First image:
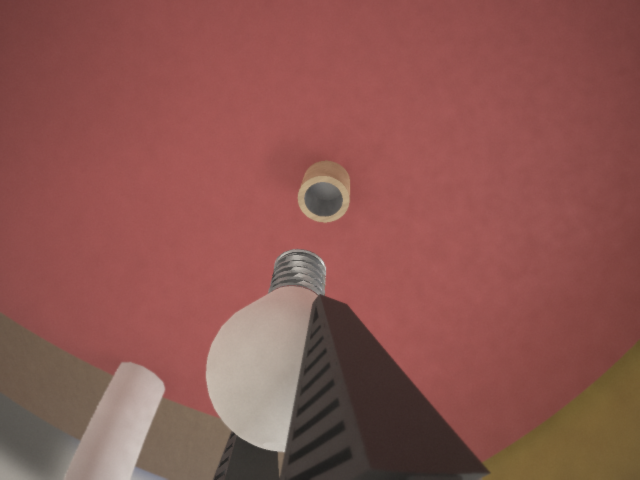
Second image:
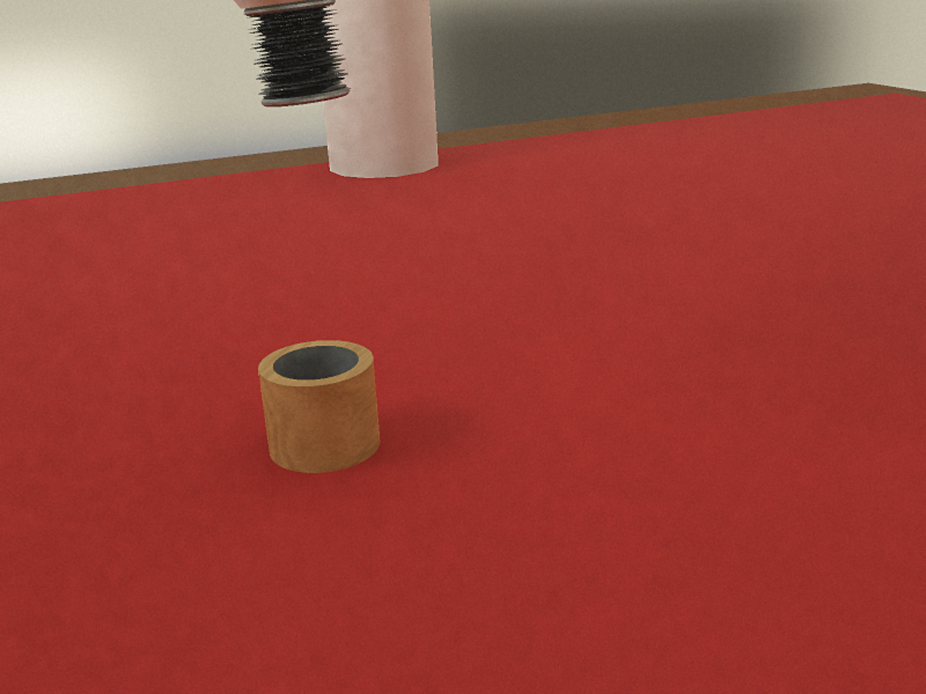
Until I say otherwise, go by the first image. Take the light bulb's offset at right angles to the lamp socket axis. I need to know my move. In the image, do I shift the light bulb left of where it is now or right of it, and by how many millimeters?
Right of it, 4.9 mm

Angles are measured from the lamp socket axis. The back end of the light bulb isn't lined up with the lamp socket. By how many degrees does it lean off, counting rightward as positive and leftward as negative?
+3°

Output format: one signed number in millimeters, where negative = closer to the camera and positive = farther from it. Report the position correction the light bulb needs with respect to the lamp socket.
1.7

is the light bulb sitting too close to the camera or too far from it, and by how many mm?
too close to the camera, 1.7 mm

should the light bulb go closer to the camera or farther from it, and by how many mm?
farther from the camera, 1.7 mm

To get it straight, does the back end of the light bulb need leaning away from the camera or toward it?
Toward the camera
